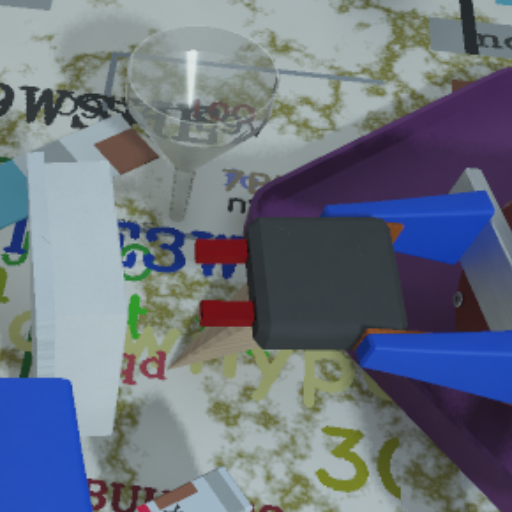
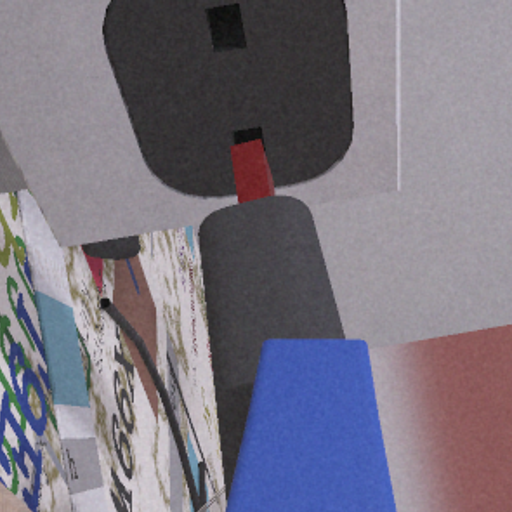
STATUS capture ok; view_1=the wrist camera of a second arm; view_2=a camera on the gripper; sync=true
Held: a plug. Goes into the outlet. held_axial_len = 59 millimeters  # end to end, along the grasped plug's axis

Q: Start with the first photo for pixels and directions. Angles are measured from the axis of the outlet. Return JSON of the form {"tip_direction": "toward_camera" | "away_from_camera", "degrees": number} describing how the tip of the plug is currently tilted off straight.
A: {"tip_direction": "away_from_camera", "degrees": 2}
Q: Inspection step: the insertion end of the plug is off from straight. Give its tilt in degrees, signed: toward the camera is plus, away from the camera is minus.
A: -2°
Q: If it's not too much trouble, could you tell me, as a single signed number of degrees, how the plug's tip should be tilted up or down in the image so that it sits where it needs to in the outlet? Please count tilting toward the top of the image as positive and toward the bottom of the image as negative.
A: -3°
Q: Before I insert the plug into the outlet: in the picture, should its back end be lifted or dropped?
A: Lifted
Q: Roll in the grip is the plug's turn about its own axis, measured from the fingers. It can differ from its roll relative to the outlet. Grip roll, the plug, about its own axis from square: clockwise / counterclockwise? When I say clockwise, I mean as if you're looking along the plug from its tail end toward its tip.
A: Counterclockwise
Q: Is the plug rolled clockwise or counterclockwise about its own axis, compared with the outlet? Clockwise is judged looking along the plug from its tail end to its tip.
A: Counterclockwise
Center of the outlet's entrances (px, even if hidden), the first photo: (112, 292)
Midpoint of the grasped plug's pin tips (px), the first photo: (197, 281)
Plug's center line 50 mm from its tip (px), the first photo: (365, 283)
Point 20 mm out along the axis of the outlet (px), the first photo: (179, 289)
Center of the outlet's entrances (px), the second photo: (238, 91)
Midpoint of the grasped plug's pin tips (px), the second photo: (270, 219)
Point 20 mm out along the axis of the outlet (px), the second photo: (254, 185)
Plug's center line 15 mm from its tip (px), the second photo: (284, 298)
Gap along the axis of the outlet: 2.53 cm
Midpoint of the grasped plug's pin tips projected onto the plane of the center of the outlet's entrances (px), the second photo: (250, 98)
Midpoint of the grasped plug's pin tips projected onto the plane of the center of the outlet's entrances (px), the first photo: (112, 285)
